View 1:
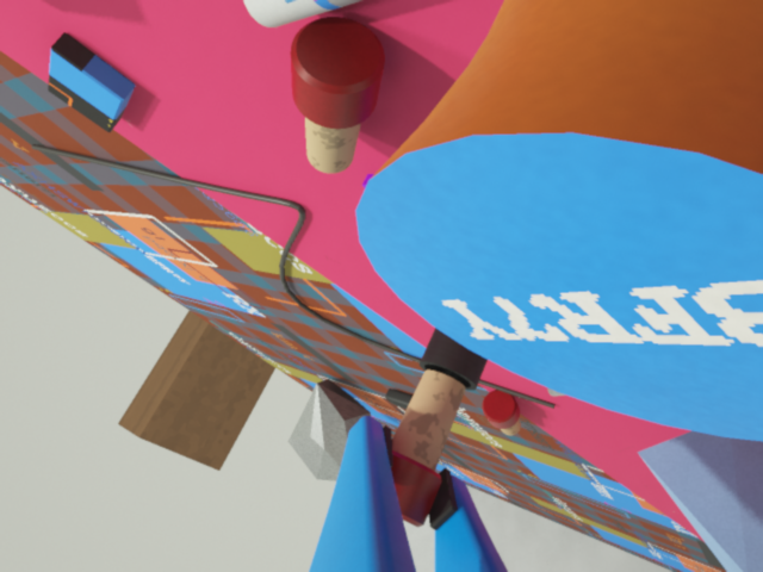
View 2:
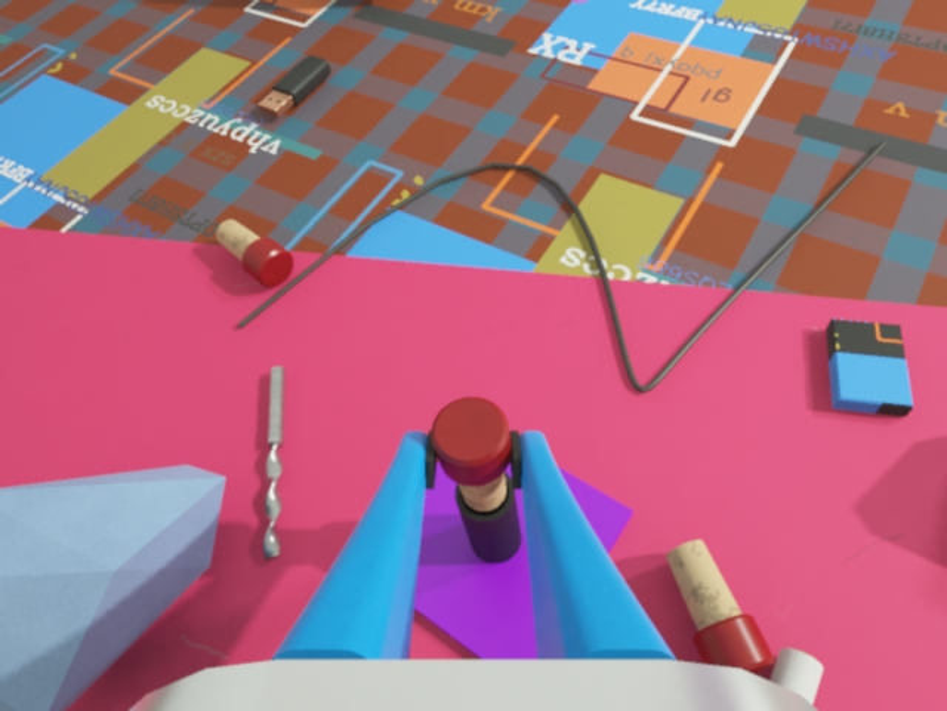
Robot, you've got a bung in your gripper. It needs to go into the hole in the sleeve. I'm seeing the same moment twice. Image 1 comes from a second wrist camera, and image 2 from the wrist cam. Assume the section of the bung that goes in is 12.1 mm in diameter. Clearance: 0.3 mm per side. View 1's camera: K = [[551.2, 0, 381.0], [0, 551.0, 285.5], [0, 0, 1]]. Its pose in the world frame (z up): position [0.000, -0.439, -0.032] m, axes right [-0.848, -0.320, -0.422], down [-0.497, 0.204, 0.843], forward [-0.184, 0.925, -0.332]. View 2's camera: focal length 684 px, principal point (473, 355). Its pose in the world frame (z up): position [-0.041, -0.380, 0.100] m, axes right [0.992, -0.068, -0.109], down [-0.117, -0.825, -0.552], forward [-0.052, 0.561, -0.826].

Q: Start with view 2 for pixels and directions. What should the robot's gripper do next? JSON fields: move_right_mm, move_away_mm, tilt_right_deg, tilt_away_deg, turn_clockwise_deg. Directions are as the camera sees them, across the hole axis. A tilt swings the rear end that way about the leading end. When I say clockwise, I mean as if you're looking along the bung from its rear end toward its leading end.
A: {"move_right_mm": -0.1, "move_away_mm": 0.0, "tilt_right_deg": 0, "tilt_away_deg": 0, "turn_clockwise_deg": 0}
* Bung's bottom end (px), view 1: (445, 380)
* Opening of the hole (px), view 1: (447, 376)
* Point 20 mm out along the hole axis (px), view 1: (415, 450)
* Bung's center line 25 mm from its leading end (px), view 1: (404, 475)
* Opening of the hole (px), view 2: (484, 492)
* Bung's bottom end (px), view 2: (484, 490)
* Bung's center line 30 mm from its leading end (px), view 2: (471, 437)
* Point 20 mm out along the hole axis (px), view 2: (476, 459)
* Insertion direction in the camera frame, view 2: [0.11, 0.55, 0.83]
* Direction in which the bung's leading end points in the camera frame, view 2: [0.11, 0.55, 0.83]
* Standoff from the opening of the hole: 1 mm
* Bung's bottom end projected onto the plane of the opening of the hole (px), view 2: (484, 492)
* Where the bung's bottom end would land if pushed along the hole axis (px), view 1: (447, 376)
